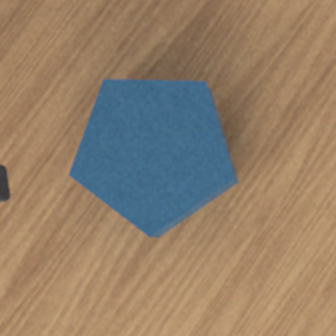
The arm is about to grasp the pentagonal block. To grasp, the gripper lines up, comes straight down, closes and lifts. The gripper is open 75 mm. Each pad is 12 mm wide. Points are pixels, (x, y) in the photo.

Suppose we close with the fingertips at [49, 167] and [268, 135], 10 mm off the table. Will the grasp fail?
No.
